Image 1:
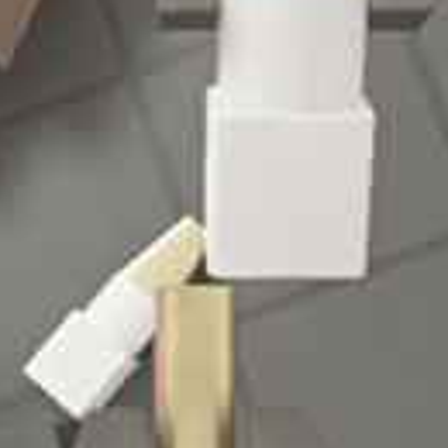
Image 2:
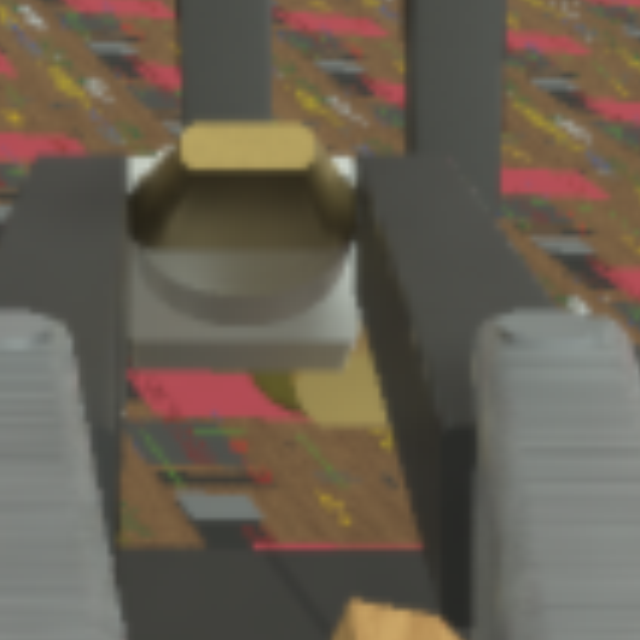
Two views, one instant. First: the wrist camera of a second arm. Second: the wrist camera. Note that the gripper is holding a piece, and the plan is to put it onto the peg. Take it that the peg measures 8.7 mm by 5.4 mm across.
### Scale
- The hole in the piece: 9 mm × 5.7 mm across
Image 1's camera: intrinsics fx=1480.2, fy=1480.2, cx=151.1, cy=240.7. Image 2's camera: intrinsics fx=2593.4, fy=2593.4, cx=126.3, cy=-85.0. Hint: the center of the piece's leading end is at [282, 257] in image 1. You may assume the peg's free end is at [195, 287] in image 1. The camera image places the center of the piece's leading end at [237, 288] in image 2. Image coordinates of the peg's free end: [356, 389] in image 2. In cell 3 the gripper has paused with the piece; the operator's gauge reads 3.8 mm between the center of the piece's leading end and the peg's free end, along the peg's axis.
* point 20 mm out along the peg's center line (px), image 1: [195, 102]
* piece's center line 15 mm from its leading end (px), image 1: [288, 115]
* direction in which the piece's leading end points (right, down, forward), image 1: [-0.01, 0.94, 0.34]
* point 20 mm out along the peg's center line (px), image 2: [377, 442]
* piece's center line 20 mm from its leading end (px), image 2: [241, 237]
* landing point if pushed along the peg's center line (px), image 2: [236, 280]
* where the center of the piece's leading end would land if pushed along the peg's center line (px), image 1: [282, 294]
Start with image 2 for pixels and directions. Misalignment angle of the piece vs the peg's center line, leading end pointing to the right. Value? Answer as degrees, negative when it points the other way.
1
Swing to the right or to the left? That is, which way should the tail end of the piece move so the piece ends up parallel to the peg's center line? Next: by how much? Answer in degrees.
1° right
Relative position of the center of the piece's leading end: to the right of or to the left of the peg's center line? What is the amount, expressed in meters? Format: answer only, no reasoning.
0.009 m left
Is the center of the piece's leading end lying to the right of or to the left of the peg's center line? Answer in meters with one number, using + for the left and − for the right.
0.009
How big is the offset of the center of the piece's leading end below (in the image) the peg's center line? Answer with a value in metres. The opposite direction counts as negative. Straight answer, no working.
-0.008
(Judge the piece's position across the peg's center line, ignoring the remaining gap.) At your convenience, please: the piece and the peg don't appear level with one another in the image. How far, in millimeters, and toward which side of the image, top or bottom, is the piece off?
Toward the top, 8 mm
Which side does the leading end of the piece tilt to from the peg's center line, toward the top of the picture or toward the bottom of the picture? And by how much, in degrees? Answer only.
17° down
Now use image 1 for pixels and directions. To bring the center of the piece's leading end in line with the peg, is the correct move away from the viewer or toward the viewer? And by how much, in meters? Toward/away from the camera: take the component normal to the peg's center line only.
0.007 m away
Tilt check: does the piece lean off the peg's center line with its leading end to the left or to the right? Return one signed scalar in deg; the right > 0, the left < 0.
-2
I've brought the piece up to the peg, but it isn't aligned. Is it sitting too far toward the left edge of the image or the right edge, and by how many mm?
The right edge, 9 mm
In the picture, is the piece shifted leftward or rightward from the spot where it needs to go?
It's shifted rightward.
